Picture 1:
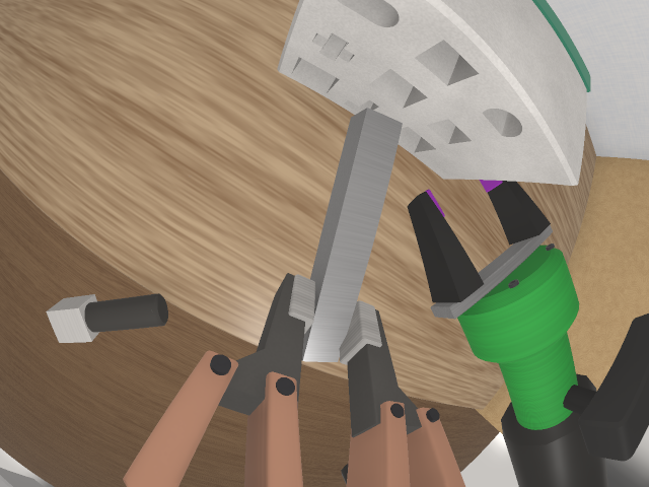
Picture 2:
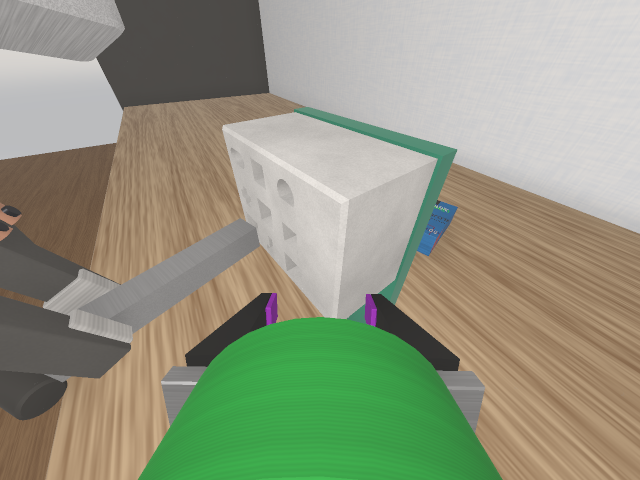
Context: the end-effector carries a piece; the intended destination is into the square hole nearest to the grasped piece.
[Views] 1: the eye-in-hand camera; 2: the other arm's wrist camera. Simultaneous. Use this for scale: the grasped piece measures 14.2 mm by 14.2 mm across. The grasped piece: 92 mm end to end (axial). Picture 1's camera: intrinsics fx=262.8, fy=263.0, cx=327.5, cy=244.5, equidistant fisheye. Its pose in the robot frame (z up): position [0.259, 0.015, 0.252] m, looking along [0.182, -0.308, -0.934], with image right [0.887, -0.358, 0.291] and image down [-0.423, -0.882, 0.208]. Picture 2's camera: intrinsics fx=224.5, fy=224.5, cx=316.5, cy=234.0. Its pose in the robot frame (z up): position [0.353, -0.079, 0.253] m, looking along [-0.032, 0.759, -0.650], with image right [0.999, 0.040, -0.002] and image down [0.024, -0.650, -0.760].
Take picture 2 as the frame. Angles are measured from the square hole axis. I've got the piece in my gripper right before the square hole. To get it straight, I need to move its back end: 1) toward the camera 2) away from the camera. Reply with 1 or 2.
2
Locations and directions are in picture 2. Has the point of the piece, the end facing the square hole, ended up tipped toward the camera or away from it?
Away from it
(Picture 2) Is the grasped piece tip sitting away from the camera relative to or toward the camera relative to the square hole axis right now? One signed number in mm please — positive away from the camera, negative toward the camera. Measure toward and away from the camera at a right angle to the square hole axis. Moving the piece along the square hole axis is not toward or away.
+4
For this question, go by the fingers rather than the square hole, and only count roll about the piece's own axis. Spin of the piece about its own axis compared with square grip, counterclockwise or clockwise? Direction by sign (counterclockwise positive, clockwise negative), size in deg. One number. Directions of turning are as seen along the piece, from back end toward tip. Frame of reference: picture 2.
-8
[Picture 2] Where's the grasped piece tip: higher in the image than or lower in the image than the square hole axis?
Lower
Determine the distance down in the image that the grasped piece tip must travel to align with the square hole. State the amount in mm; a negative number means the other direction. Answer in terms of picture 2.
-6
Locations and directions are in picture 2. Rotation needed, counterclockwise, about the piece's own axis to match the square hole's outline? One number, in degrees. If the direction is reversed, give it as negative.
+1
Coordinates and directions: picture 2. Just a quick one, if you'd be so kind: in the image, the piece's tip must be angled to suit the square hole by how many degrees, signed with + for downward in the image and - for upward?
+8°
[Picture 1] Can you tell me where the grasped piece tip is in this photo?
x=375, y=119
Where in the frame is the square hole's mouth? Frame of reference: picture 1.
x=397, y=90
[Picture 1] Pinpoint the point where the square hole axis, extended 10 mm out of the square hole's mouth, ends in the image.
x=386, y=111
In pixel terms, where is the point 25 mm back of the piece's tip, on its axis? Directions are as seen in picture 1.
x=360, y=184
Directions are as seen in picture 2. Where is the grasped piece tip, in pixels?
x=250, y=232
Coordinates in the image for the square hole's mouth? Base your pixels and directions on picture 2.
x=265, y=214
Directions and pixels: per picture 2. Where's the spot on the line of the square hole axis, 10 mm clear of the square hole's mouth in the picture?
x=250, y=221
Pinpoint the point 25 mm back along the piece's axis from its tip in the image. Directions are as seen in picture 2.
x=212, y=255
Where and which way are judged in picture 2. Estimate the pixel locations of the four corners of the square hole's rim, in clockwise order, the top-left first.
x=257, y=197, x=270, y=209, x=274, y=232, x=261, y=219
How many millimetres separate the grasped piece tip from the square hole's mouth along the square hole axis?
12 mm
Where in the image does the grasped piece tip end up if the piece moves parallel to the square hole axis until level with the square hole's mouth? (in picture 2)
x=267, y=224
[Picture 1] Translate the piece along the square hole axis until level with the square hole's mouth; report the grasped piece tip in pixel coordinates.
x=387, y=96
